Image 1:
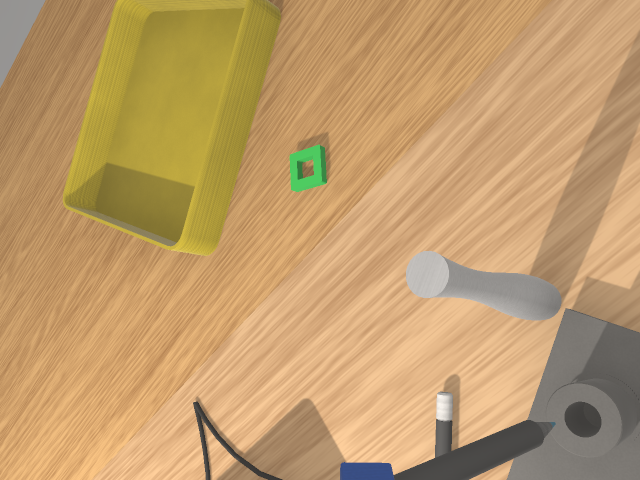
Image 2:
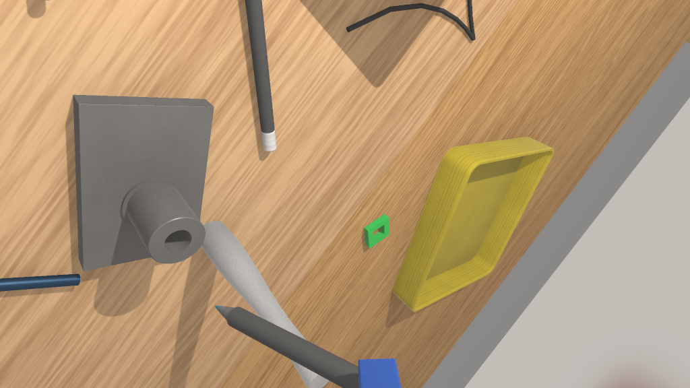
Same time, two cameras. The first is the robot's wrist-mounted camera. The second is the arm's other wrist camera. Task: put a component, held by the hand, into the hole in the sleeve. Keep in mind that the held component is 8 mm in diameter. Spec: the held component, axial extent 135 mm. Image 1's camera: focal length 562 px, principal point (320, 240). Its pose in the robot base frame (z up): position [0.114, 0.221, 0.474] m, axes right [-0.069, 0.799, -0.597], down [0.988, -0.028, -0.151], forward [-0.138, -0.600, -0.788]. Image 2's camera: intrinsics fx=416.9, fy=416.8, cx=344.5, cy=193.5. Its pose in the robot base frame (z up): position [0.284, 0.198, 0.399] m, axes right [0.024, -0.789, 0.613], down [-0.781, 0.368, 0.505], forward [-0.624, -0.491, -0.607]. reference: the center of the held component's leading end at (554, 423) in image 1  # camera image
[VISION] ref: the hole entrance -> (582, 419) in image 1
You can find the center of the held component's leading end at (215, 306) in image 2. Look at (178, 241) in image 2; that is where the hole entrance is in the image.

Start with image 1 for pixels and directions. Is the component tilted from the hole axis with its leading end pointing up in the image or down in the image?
Up
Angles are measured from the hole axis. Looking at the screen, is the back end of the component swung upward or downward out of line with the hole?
downward
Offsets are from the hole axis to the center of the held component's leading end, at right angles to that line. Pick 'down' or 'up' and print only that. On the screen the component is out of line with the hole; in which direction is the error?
up
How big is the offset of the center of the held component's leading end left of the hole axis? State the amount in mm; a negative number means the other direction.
-1.1
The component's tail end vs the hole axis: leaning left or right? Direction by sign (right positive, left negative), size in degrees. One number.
-19
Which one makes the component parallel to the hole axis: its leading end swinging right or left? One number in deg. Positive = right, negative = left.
-19
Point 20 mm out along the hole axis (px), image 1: (569, 425)
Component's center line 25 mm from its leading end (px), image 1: (503, 446)
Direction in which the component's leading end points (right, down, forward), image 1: [0.82, -0.07, 0.57]
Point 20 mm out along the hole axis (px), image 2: (195, 267)
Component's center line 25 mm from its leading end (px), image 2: (259, 329)
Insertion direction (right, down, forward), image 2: [-0.61, -0.50, 0.61]
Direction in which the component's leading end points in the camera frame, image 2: [-0.82, -0.20, 0.54]
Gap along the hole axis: 41.8 mm
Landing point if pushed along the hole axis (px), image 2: (177, 246)
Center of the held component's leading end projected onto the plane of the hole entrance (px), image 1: (585, 411)
